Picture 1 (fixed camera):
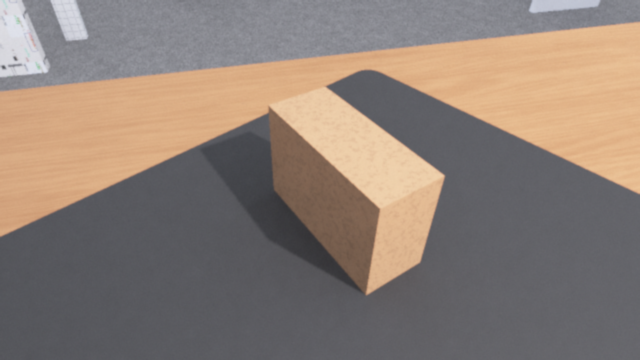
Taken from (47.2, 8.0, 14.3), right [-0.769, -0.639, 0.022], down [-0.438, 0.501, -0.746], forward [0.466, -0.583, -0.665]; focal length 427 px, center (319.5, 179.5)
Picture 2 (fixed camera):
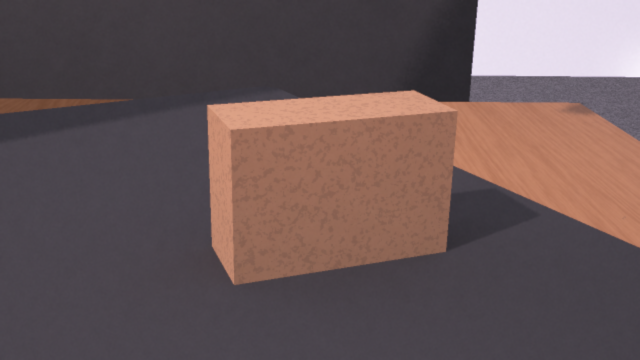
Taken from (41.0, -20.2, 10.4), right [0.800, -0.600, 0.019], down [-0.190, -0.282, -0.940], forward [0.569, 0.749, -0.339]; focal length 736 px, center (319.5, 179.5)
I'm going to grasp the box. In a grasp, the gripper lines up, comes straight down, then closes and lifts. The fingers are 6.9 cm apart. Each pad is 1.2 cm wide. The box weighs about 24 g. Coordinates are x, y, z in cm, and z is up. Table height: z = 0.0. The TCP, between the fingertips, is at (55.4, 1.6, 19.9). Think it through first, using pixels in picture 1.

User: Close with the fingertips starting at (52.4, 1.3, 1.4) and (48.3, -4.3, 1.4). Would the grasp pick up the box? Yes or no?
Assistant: Open fingertips: (322, 293) and (499, 258)
Their height above the table: 1.4 cm
Way in: clear.
The fingers overlap it by 3.4 cm from their tips.
They meet a corner or a slope.
That's too steep for friction to hold.
Answer: No
